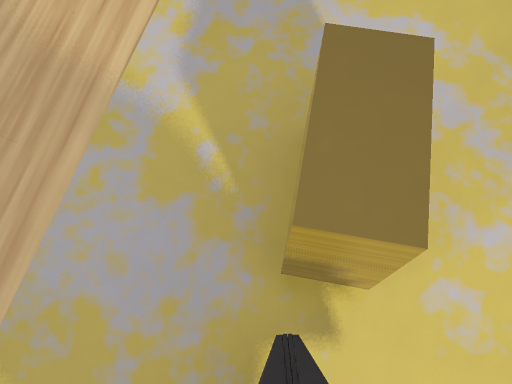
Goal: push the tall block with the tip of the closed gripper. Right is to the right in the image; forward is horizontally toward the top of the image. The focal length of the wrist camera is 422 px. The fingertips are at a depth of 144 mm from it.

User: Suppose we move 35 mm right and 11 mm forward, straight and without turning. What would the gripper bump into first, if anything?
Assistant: Nothing
